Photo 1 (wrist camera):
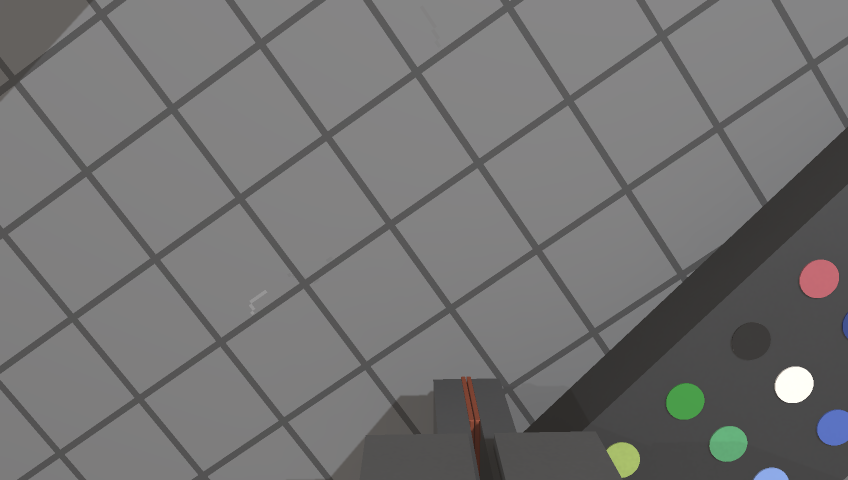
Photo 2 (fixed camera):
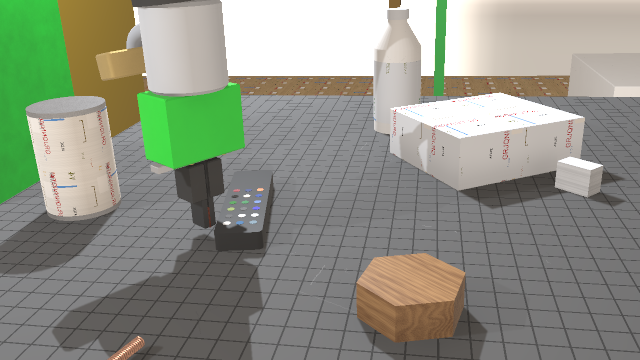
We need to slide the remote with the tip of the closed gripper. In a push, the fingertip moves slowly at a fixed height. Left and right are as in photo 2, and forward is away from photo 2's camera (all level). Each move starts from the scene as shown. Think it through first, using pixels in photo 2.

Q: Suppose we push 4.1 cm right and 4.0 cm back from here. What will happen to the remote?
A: Center of mass: (247, 205)
Path: (204, 224) to (243, 242)
Looking along the push, its line passes 5.6 cm right of the center of mass.
Pushing on the right turns it counterclockwise.
Answer: It slides, and turns counterclockwise by about 15° (seen from above).

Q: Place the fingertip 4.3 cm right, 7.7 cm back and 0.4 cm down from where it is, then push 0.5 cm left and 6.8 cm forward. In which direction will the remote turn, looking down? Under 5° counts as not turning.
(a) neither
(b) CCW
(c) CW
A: Center of mass: (247, 205)
Path: (241, 267) to (245, 231)
The line of the push goes through the center of mass.
That leaves almost no lever to turn it.
Answer: a

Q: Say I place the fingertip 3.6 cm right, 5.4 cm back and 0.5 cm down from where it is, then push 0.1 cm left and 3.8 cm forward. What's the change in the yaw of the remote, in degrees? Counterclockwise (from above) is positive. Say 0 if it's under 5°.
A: Center of mass: (247, 205)
Path: (235, 255) to (240, 236)
The line of the push goes through the center of mass.
That leaves almost no lever to turn it.
Answer: 0

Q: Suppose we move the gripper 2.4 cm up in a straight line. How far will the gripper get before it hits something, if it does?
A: Path of the gripper's tip: (204, 224) to (201, 200)
Height above the table: 1.0 cm to 3.4 cm
Nothing is in the way.
Answer: All the way

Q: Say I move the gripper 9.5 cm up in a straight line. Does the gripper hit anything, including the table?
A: Path of the gripper's tip: (204, 224) to (193, 125)
Height above the table: 1.0 cm to 10.5 cm
Nothing is in the way.
Answer: No.

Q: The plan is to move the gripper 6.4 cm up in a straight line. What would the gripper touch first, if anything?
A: Path of the gripper's tip: (204, 224) to (197, 158)
Height above the table: 1.0 cm to 7.4 cm
Nothing is in the way.
Answer: Nothing

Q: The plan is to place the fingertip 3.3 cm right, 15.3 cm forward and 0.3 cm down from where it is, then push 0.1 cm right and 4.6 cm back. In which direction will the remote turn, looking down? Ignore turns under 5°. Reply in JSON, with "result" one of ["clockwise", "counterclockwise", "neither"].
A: Center of mass: (247, 205)
Path: (256, 170) to (252, 184)
The line of the push goes through the center of mass.
That leaves almost no lever to turn it.
Answer: {"result": "neither"}

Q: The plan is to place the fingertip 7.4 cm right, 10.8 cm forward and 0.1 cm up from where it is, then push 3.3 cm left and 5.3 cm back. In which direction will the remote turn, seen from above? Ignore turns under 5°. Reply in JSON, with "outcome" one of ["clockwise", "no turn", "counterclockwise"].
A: Center of mass: (247, 205)
Path: (289, 180) to (254, 199)
The line of the push goes through the center of mass.
The fingertip meets that side 57° from head-on, so it slides along it, and the force ends up right of the center of mass.
That turns it counterclockwise.
Answer: {"outcome": "counterclockwise"}
